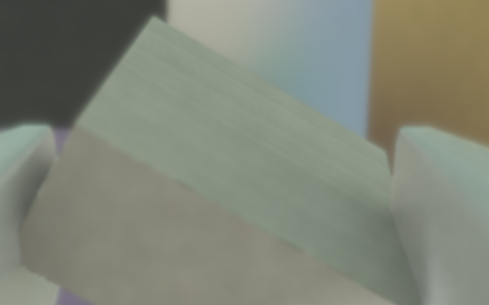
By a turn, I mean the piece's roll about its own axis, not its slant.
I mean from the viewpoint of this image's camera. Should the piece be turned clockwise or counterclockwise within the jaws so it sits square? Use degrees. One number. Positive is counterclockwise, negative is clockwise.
30

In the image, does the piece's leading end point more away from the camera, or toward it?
away

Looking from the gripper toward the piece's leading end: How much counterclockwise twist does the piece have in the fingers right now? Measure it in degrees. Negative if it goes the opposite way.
-30

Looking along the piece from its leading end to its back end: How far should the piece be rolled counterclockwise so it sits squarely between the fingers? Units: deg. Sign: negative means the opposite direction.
-30

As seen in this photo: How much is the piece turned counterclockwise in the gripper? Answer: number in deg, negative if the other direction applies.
-30
